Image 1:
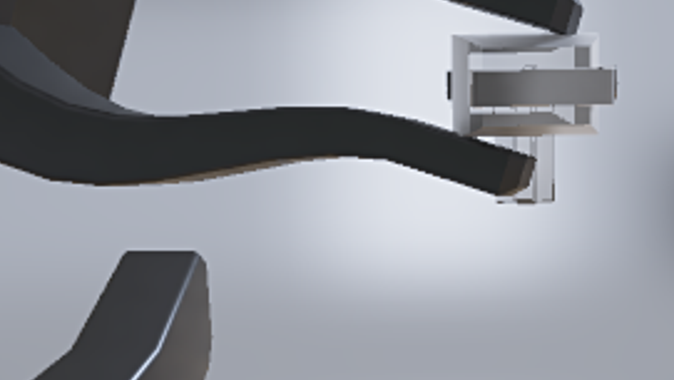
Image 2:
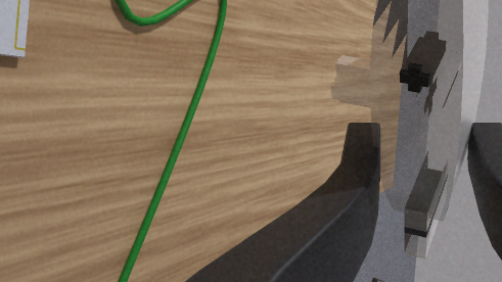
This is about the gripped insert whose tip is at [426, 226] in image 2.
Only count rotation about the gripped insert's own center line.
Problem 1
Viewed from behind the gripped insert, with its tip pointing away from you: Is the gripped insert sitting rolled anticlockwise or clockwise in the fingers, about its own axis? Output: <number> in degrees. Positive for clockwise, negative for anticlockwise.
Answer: 17.8
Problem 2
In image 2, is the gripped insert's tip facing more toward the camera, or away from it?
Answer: away
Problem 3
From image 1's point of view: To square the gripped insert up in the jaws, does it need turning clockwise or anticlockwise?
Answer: clockwise
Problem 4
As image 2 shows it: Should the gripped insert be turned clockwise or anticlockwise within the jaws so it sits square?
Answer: anticlockwise
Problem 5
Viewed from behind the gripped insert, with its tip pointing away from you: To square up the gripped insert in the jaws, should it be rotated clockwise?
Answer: no
